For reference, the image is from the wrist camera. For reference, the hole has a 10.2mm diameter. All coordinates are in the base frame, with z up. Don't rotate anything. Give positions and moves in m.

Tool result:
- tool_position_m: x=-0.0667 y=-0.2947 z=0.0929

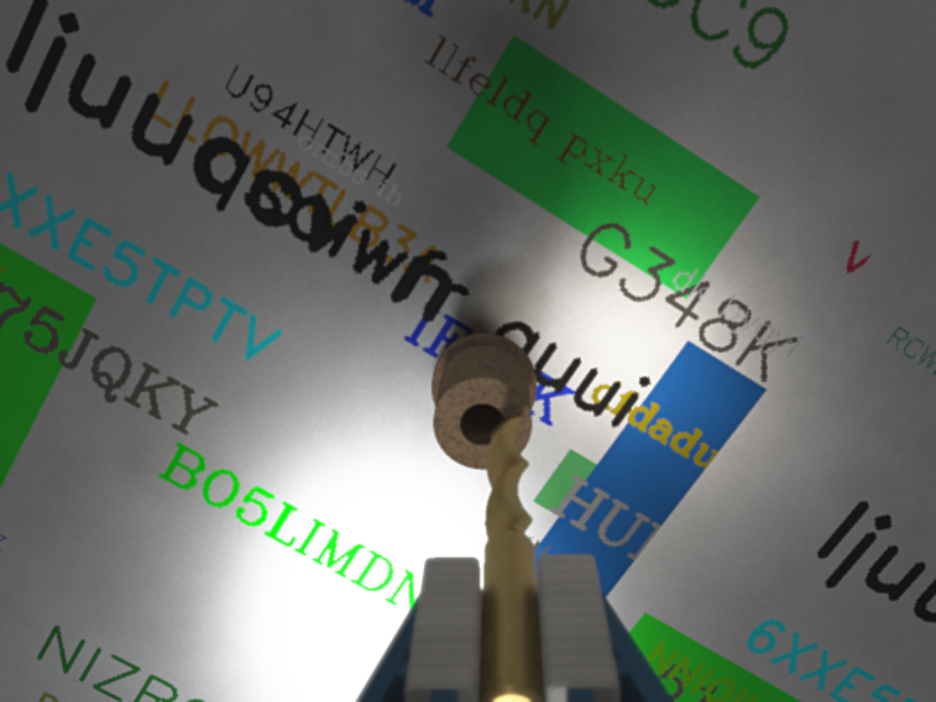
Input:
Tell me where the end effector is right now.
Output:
x=-0.0667 y=-0.2947 z=0.0929
